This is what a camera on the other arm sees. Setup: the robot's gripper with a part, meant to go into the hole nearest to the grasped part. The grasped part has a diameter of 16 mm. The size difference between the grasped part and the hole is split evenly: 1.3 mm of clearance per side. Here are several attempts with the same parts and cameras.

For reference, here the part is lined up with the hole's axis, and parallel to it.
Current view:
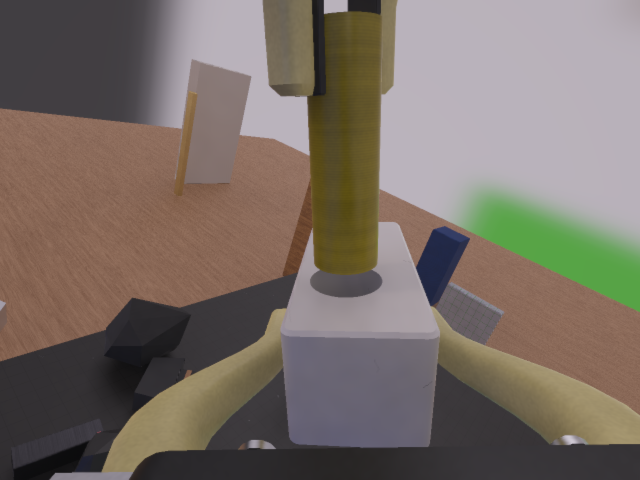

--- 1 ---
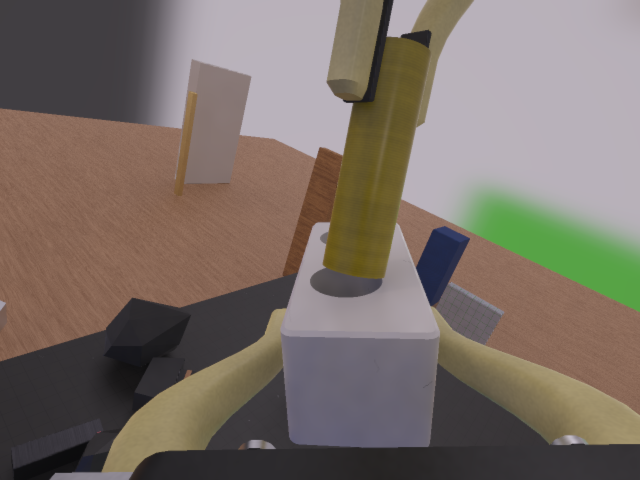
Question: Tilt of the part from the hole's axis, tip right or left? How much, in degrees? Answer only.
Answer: 11.4 deg left
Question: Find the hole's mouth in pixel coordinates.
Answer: [345, 279]
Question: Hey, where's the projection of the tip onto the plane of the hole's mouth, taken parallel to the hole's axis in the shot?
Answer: [353, 280]

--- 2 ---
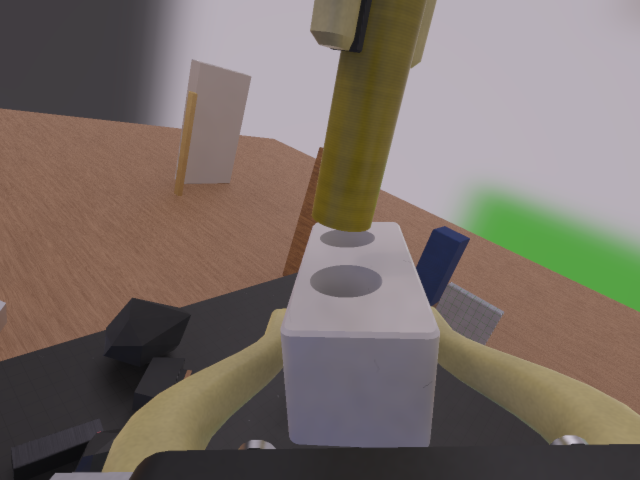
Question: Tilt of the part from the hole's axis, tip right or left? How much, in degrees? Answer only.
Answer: 12.1 deg left
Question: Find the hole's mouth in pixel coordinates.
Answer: [345, 279]
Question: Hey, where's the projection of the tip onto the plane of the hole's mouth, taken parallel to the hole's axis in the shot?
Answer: [342, 266]

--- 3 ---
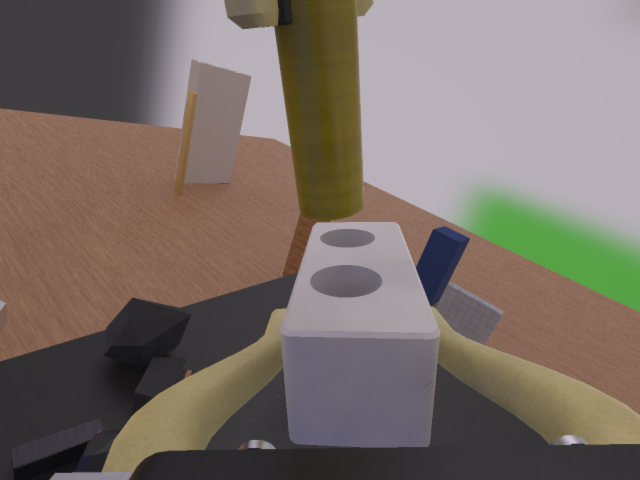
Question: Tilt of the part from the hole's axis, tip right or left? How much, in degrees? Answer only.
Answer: 3.1 deg right
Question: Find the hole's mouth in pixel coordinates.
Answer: [345, 279]
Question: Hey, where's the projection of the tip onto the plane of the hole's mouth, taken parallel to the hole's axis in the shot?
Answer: [333, 275]

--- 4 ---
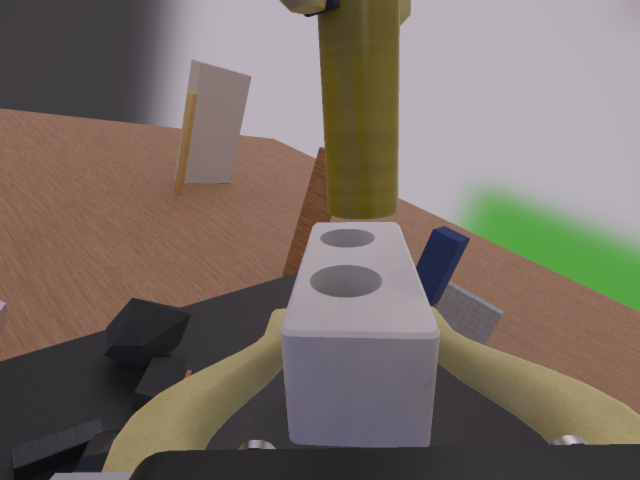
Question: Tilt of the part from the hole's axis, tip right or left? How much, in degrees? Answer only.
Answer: 1.6 deg right
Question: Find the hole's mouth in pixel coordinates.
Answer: [345, 279]
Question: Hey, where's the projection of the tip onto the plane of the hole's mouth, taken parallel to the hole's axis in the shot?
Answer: [362, 285]

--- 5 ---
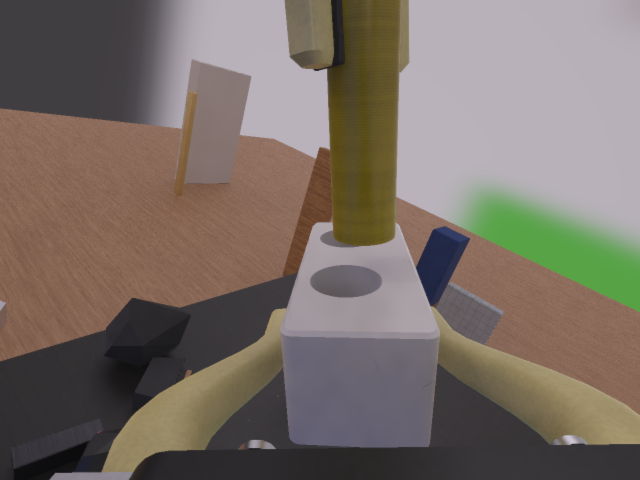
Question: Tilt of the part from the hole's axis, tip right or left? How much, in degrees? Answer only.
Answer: 0.8 deg right
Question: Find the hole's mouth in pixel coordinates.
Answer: [345, 279]
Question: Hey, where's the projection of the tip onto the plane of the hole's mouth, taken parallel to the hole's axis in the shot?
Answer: [363, 271]

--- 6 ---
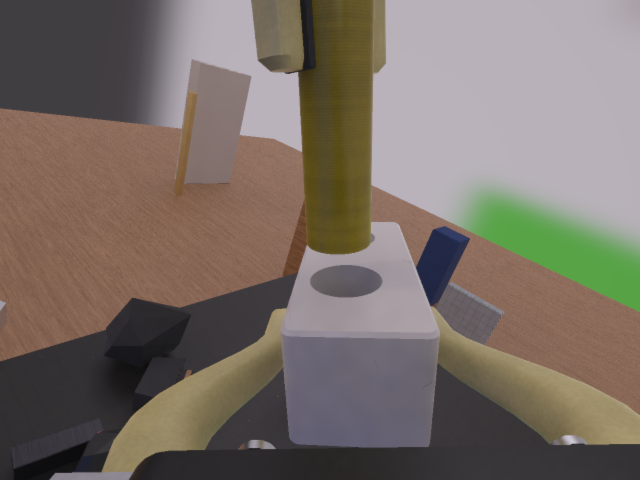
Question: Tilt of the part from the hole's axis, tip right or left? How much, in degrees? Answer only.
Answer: 0.0 deg
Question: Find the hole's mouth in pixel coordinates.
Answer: [345, 279]
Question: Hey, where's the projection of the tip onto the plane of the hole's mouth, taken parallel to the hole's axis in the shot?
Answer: [339, 277]
